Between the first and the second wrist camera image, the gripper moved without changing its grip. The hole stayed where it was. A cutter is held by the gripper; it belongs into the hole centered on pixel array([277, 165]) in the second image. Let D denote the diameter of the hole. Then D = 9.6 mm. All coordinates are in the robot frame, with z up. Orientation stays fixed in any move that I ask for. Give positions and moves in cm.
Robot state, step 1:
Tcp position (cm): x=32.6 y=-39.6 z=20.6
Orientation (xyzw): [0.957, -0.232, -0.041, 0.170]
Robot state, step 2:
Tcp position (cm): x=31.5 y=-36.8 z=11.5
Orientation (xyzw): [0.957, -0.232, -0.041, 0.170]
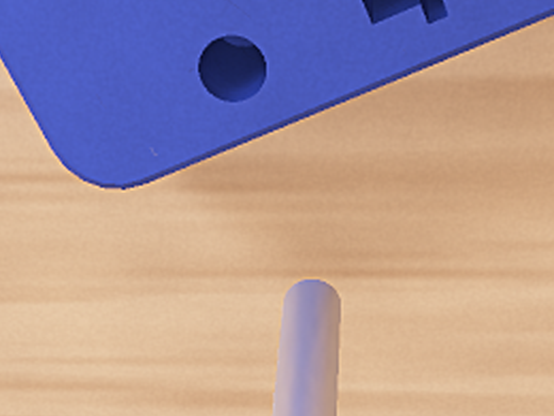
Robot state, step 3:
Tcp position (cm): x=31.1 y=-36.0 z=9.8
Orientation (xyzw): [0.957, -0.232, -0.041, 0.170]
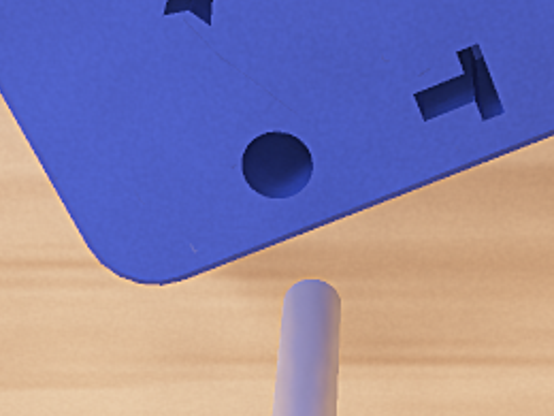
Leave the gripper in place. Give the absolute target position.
x=31.1 y=-36.0 z=9.8
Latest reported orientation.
[0.957, -0.232, -0.041, 0.170]
